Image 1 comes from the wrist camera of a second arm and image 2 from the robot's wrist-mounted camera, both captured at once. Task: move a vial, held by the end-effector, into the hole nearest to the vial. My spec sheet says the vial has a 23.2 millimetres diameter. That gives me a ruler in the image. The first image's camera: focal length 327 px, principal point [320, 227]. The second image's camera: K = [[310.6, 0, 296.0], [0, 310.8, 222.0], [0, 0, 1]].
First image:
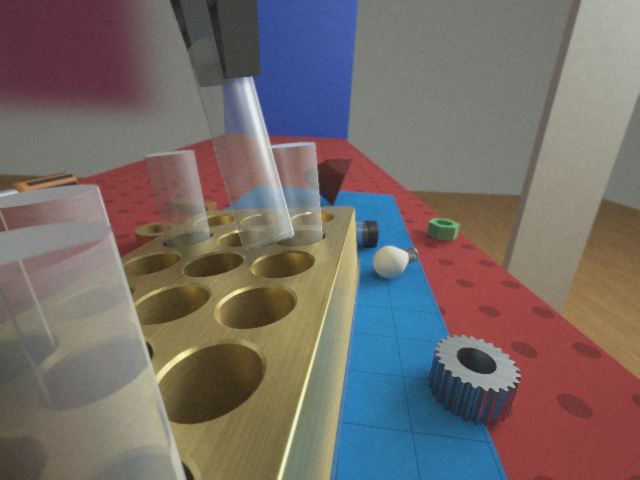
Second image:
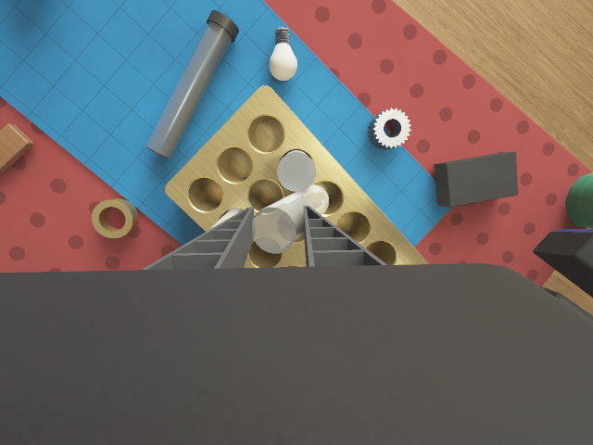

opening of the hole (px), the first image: [282, 262]
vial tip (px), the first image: [269, 242]
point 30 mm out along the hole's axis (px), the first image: [274, 194]
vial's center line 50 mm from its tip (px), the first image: [238, 131]
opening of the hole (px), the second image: [325, 198]
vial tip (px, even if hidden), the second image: [313, 200]
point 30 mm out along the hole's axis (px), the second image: [329, 205]
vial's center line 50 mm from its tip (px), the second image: [293, 215]
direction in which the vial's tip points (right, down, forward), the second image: [0.29, -0.24, 0.93]
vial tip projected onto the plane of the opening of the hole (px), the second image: [313, 199]
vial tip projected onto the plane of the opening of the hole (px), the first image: [271, 257]

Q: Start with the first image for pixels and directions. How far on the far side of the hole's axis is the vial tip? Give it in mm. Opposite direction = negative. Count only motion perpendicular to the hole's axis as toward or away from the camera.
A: 8.2

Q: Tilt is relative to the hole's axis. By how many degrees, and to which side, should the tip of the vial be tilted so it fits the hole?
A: 7.8° to the left

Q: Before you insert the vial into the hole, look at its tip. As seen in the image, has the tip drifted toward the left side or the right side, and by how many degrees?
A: The right side, 7.8 degrees

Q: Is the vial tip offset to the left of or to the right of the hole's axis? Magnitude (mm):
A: left, 4.6 mm

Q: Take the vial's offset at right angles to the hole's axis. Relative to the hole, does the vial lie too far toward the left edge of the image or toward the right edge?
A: It lies too far toward the left edge.

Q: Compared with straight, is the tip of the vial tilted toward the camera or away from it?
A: The tip is tilted 14.7° toward the camera.

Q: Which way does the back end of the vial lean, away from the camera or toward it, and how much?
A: Away from the camera, 14.7 degrees.

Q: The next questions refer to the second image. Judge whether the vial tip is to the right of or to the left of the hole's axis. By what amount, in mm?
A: left, 9.4 mm

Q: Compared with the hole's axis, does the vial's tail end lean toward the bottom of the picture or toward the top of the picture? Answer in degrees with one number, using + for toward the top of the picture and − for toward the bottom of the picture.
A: -0.6
